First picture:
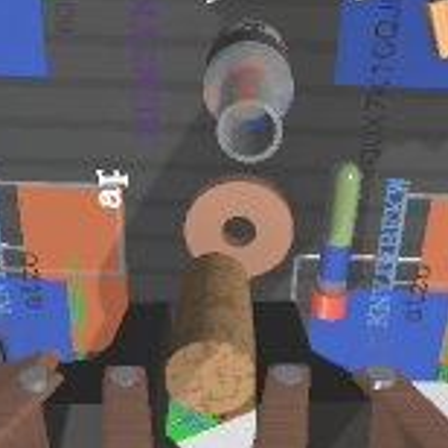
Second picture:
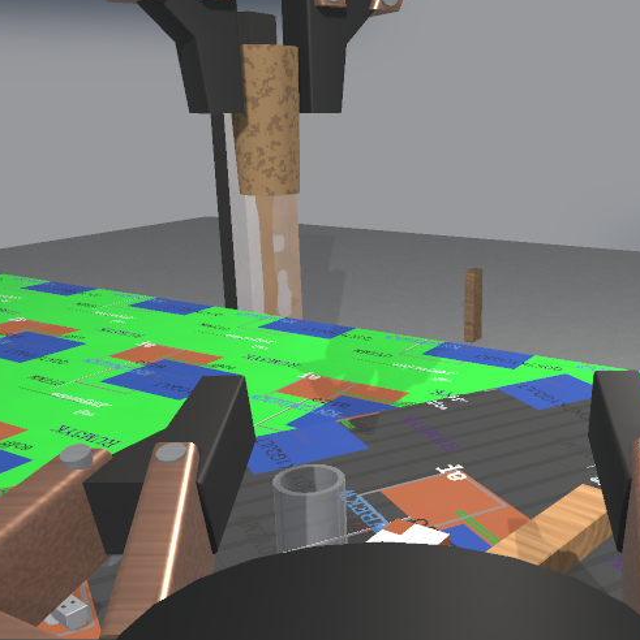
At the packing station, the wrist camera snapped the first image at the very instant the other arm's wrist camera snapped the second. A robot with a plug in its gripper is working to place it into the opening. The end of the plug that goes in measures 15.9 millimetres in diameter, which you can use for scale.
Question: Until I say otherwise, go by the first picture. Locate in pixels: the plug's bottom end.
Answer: (215, 281)
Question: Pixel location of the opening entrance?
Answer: (249, 131)
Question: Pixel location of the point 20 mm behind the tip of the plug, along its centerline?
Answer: (212, 334)
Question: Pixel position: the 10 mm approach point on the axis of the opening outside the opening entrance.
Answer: (250, 143)
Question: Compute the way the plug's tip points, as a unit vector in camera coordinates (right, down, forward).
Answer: [0.02, -0.51, 0.86]
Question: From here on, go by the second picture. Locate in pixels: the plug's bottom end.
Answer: (269, 192)
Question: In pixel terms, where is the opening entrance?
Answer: (309, 479)
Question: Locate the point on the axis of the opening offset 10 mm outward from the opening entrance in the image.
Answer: (307, 446)
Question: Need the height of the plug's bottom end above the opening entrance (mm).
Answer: 81.5
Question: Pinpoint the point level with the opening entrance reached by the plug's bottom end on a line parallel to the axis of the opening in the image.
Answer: (287, 492)
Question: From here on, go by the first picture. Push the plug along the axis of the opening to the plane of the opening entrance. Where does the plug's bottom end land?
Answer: (222, 145)
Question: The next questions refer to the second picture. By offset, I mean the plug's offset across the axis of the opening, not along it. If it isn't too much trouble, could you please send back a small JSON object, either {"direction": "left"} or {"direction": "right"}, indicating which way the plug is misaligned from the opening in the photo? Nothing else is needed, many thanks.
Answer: {"direction": "left"}
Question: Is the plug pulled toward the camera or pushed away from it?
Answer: pulled
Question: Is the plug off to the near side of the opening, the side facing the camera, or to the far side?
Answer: near
